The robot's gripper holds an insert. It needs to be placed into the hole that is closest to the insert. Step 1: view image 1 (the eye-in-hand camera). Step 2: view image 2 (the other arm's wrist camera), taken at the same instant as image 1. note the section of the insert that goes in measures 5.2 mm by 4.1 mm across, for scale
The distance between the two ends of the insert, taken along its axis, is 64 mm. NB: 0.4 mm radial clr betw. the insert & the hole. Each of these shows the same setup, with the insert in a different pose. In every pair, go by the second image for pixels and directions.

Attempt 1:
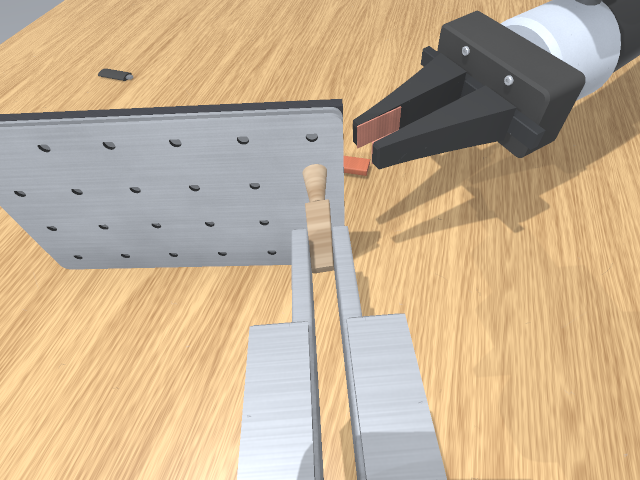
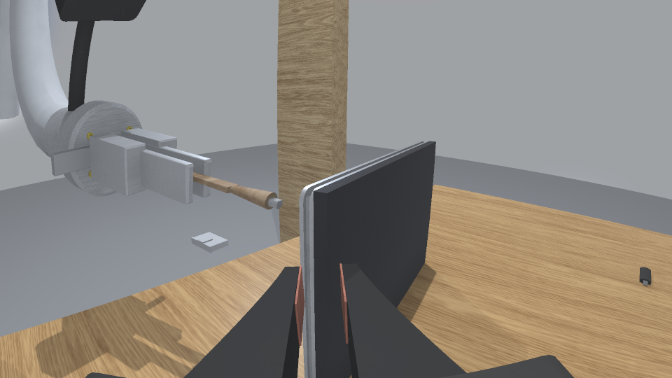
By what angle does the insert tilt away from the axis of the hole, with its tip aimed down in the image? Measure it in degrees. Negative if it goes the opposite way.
6.0

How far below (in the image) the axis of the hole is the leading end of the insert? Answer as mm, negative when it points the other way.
2

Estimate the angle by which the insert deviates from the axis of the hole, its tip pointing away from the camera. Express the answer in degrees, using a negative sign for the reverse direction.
7.1

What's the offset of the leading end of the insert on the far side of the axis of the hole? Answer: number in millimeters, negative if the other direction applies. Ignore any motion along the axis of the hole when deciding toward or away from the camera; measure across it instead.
-1

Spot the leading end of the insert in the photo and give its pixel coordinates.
(279, 203)

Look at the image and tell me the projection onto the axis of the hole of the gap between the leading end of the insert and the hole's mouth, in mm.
20

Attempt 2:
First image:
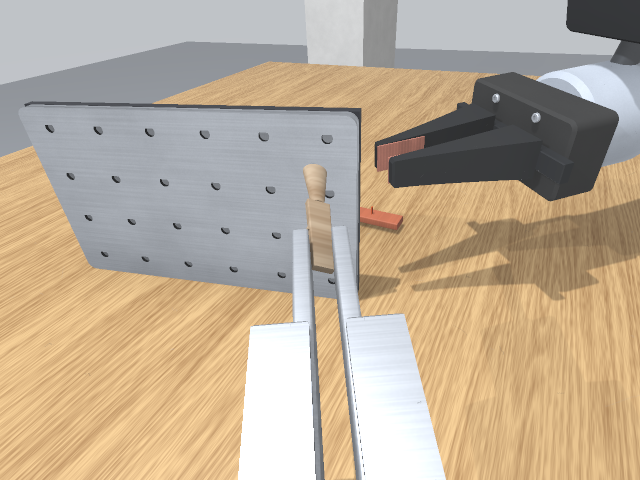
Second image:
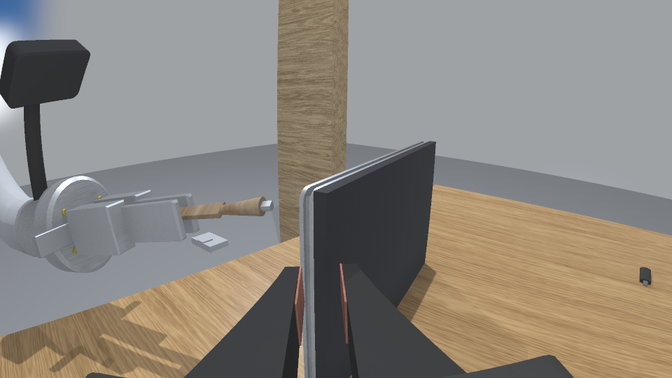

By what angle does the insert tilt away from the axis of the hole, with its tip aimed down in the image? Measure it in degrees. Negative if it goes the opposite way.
-14.6

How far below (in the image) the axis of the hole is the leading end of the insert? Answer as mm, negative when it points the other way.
3

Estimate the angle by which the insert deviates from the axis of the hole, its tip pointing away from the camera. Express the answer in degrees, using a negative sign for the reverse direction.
11.9

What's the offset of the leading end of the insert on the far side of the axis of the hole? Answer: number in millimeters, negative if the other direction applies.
1

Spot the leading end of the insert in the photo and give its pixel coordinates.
(271, 205)

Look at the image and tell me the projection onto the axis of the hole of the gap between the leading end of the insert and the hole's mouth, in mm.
26

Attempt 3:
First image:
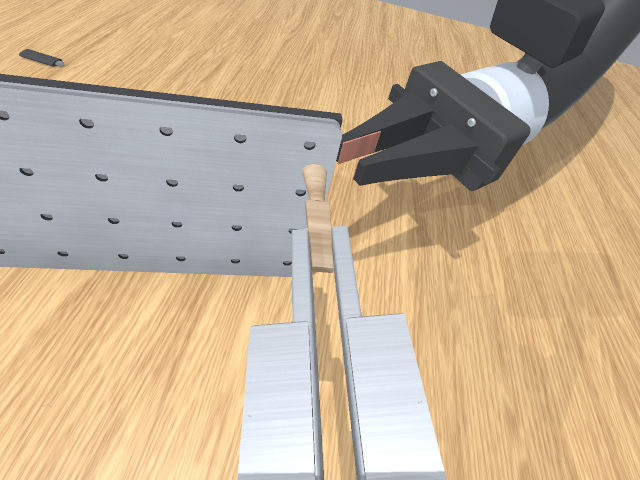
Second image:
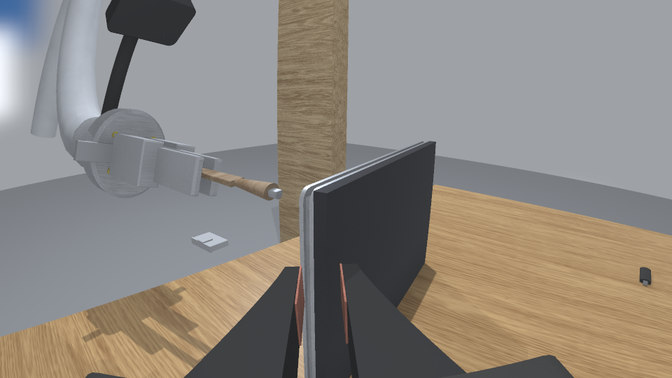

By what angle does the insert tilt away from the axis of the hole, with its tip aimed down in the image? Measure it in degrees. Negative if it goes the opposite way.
4.7

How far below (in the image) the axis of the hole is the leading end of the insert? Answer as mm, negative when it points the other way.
-3

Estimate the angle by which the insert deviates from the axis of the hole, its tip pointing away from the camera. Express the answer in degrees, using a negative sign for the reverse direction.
-1.4

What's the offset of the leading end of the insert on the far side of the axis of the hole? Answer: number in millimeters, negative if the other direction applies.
-1

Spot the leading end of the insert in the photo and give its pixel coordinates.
(279, 193)

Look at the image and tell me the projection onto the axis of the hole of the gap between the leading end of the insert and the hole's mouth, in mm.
21

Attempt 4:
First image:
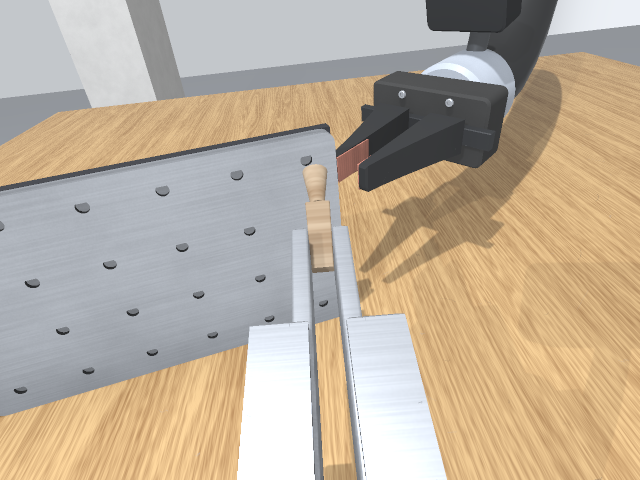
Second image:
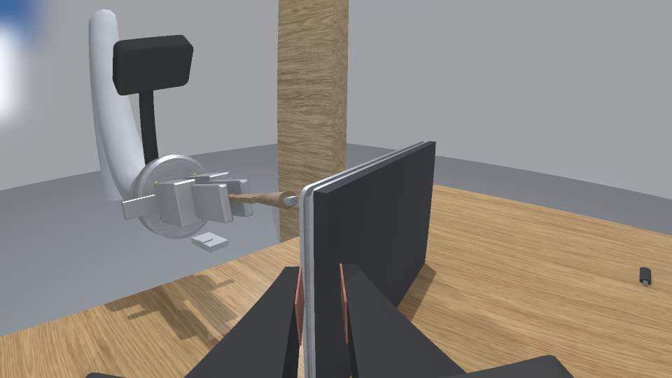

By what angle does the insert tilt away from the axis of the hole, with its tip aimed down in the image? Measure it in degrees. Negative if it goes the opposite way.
-4.6

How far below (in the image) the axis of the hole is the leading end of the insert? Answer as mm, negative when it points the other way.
-1

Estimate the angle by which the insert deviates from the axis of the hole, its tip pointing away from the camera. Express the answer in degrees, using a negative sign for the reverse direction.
-17.8

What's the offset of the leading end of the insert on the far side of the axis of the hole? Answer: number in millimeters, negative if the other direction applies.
-1

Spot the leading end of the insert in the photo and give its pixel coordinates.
(294, 200)

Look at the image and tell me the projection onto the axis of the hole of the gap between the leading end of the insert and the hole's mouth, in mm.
12

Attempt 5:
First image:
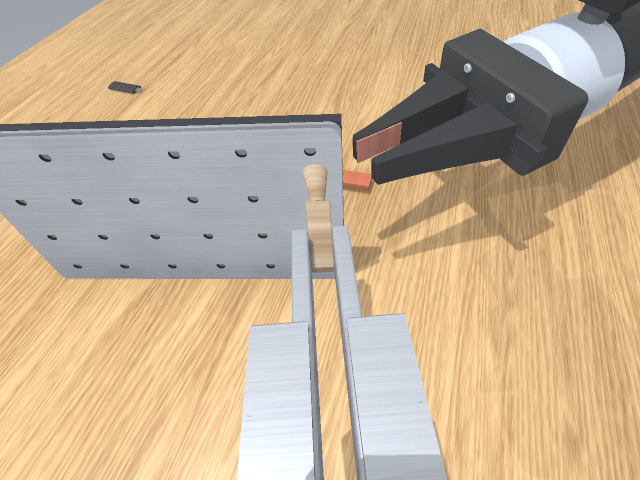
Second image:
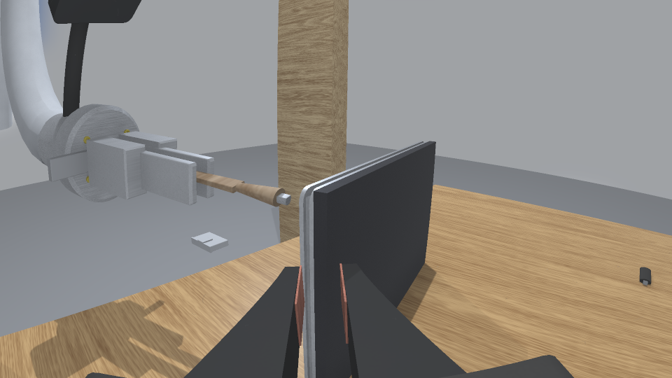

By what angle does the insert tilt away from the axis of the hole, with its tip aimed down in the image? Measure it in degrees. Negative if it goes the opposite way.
3.7

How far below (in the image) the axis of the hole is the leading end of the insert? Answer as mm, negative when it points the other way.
-1

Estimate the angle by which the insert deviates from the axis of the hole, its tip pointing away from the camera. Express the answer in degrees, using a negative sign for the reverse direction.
7.7

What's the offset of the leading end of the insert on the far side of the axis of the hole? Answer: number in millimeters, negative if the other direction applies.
-3

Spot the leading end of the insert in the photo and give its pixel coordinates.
(288, 199)

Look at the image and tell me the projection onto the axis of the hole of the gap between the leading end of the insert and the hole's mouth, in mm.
14

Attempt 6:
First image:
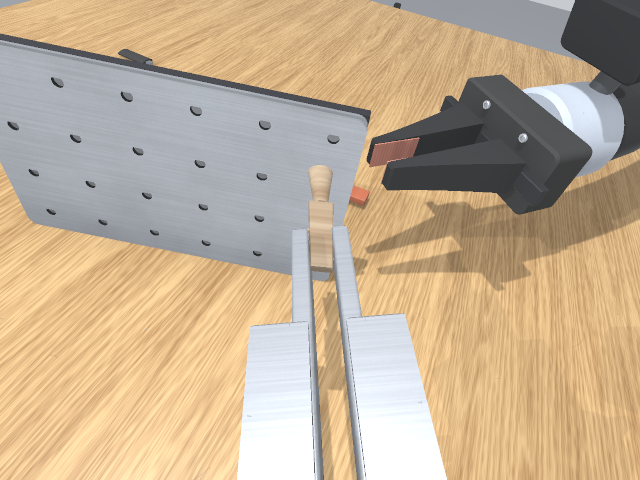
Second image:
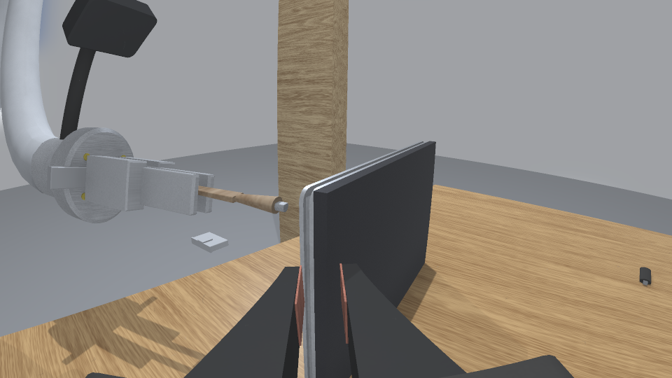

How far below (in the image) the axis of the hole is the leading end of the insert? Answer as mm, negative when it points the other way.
3

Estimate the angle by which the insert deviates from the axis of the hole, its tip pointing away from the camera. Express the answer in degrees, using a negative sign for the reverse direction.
7.9

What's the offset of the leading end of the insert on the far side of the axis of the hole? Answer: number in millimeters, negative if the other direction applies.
4

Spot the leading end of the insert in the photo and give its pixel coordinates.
(285, 206)

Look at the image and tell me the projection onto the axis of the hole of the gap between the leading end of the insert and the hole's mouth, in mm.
20
